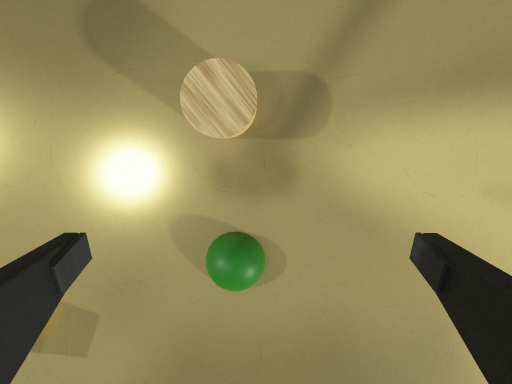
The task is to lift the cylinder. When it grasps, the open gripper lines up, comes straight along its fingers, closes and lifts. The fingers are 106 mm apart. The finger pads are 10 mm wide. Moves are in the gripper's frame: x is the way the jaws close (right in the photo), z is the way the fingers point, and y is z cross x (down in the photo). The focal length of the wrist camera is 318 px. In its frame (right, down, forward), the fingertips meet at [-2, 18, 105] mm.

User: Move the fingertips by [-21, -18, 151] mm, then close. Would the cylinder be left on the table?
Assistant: No.

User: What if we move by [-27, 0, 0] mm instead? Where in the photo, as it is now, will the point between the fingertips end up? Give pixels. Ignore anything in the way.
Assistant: [169, 245]

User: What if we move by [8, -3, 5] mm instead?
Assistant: [273, 229]

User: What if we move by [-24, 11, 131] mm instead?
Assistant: [219, 156]

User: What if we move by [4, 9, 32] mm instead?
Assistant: [260, 222]

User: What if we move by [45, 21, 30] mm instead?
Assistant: [352, 247]

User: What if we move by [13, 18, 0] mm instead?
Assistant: [287, 289]

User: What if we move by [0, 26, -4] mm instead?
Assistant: [251, 313]
